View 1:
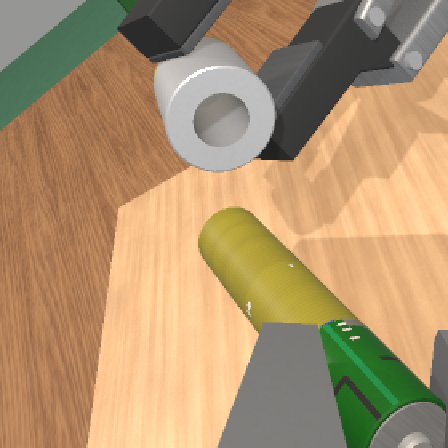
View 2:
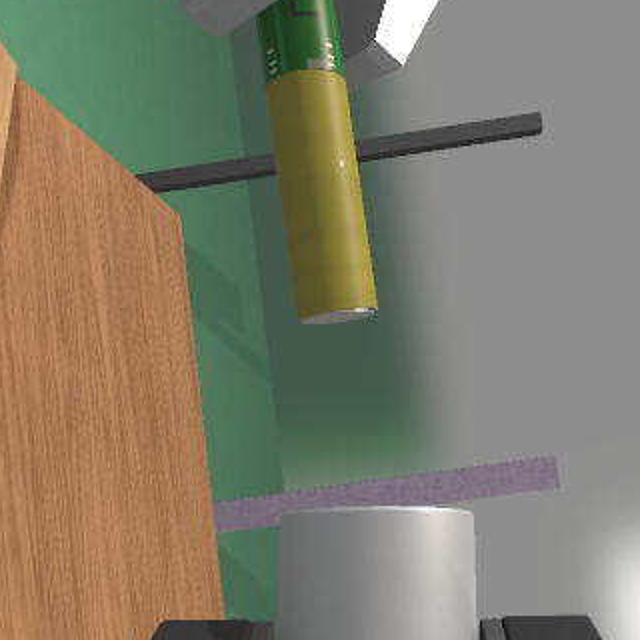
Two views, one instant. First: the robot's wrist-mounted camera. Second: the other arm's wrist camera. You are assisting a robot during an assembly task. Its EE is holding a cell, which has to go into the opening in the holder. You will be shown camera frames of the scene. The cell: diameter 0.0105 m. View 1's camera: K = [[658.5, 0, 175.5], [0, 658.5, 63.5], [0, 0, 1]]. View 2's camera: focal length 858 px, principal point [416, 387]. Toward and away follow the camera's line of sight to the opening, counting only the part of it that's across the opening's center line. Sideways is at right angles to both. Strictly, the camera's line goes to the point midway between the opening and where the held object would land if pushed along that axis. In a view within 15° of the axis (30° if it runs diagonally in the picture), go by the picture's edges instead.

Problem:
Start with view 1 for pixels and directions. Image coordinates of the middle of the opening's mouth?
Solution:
[221, 120]
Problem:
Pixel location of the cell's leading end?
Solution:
[228, 236]
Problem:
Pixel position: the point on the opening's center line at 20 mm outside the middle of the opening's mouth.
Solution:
[243, 160]
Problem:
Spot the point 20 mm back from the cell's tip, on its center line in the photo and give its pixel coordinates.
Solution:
[289, 307]
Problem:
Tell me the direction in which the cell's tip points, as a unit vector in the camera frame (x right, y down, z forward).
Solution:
[-0.33, -0.22, 0.92]
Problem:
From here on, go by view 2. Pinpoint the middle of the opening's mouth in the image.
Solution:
[377, 513]
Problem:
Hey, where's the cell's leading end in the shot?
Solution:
[338, 317]
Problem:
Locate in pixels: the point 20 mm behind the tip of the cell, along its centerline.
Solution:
[316, 166]
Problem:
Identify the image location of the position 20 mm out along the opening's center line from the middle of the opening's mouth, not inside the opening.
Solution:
[377, 341]
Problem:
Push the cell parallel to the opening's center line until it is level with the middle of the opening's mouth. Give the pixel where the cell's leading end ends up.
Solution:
[336, 519]
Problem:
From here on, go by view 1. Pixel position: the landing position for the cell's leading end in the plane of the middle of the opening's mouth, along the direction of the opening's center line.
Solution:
[203, 171]
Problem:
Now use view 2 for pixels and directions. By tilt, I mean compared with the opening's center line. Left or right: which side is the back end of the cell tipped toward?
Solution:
Left
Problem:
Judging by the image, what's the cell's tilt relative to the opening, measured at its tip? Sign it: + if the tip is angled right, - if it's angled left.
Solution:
8°
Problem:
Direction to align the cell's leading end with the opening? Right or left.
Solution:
right
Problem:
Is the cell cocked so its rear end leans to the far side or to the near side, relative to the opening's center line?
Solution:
near side
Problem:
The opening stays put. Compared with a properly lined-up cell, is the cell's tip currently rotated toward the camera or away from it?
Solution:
The tip is rotated 9° away from the camera.
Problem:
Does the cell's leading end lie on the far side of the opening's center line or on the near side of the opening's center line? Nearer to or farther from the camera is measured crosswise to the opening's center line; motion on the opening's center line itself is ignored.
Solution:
far side
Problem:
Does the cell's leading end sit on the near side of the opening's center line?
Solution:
no
